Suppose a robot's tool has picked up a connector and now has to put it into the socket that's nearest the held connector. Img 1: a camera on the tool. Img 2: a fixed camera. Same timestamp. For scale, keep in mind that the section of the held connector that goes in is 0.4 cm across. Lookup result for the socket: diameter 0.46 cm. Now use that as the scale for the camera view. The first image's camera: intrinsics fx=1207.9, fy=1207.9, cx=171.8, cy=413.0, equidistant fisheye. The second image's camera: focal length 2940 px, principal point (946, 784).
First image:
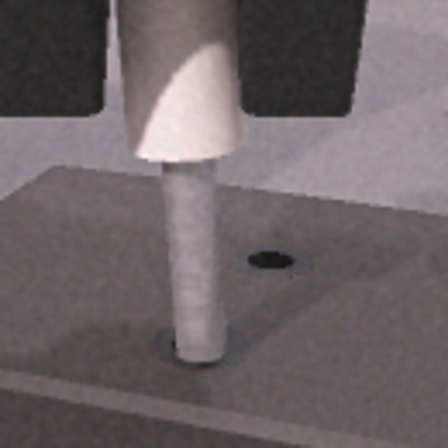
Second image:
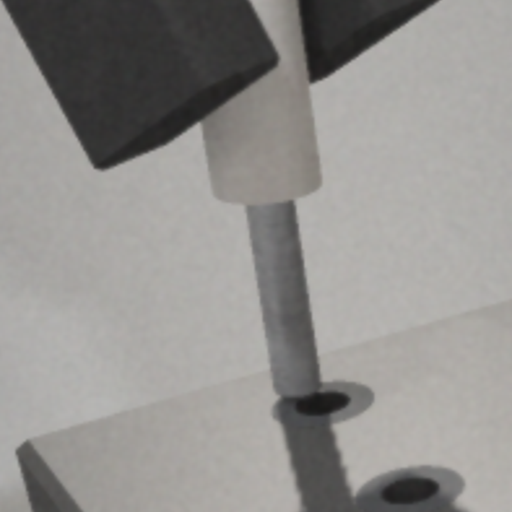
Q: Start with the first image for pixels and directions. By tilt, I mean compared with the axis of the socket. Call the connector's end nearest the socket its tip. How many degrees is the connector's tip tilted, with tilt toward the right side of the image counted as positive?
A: 4.2°
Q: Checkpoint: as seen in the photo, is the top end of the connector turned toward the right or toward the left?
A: left
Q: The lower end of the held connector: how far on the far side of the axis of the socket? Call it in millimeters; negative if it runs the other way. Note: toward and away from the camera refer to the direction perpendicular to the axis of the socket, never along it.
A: -2.9
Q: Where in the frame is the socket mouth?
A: (200, 344)
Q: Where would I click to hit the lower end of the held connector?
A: (202, 357)
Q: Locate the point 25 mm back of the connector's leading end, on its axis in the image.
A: (180, 52)
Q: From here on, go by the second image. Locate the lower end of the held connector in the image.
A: (298, 394)
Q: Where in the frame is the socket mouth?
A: (322, 404)
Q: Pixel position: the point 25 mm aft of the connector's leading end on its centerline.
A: (254, 102)
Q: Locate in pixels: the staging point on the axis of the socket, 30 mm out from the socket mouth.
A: (248, 55)
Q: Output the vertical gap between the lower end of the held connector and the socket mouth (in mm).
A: 0.3 mm
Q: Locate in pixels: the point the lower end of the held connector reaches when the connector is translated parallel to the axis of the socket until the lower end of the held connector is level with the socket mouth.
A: (299, 397)
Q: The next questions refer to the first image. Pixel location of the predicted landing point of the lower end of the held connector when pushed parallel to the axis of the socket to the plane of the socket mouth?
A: (202, 360)
